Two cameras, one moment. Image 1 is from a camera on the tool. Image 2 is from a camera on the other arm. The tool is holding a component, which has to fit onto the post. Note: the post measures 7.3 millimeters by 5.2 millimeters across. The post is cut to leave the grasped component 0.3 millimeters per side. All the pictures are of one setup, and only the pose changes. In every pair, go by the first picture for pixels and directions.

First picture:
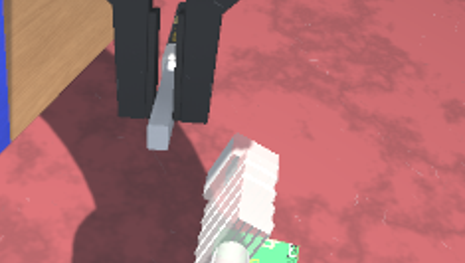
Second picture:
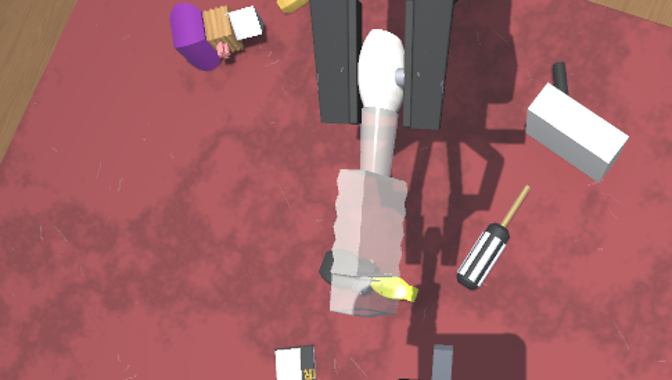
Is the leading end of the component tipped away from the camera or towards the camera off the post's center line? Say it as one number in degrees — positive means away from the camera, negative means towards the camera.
0
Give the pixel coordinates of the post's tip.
(157, 137)
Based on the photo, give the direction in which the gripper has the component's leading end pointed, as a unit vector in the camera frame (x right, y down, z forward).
[0.07, -0.55, 0.83]

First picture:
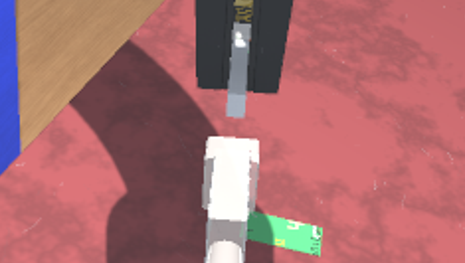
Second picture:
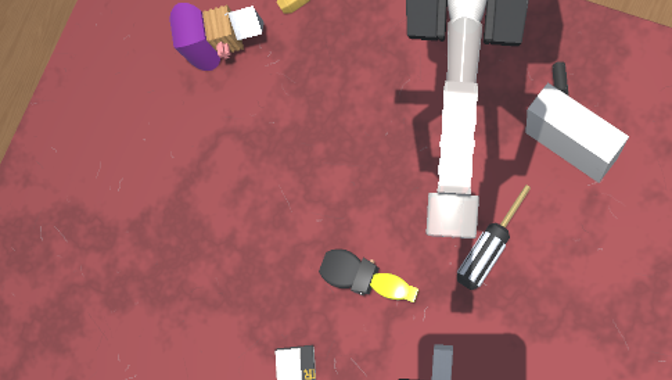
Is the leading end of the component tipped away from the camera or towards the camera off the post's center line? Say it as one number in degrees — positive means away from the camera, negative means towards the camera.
0
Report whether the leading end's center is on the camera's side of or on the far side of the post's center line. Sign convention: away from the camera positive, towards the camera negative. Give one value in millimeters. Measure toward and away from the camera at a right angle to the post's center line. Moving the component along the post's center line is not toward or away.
0
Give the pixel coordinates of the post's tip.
(236, 105)
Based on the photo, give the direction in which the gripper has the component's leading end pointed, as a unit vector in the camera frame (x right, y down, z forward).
[0.02, -0.56, 0.83]

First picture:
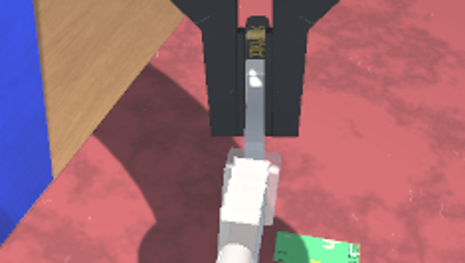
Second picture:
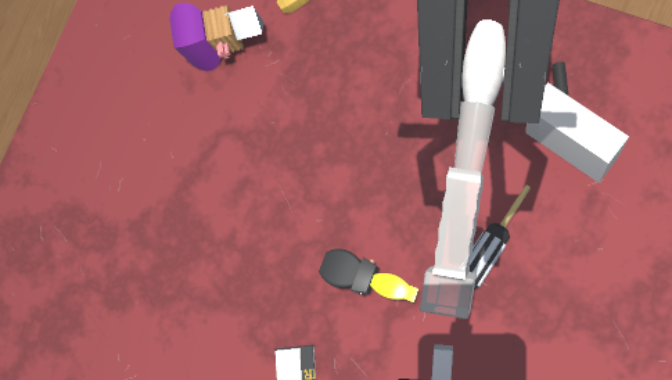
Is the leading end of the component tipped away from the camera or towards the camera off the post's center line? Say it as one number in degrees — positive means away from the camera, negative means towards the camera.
4
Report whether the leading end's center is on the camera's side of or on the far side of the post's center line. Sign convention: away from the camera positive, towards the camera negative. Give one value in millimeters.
0
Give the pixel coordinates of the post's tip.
(254, 154)
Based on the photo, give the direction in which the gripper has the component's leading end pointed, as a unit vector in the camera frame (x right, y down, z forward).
[0.11, -0.50, 0.86]

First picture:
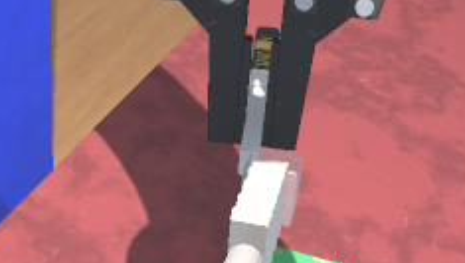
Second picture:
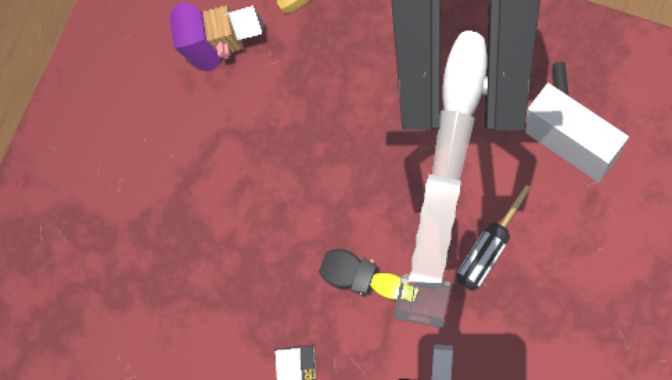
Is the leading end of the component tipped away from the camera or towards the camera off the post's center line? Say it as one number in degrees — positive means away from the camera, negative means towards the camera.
2
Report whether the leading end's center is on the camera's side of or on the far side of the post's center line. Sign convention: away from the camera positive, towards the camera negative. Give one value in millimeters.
-2
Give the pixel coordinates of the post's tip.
(248, 163)
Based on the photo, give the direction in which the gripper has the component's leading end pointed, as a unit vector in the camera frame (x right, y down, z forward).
[0.20, -0.50, 0.84]

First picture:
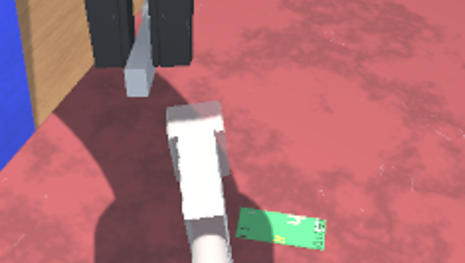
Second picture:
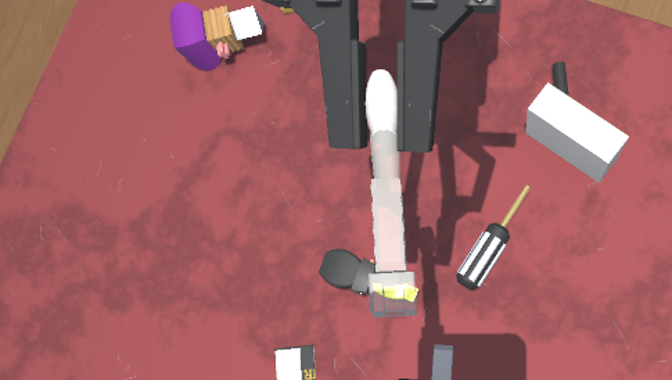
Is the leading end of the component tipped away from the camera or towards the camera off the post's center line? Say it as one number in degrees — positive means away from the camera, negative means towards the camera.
-11
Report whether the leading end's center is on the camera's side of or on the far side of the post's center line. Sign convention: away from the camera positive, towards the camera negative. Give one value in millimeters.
3
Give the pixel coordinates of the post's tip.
(136, 83)
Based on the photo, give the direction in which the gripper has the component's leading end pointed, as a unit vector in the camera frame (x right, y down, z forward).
[-0.12, -0.73, 0.67]
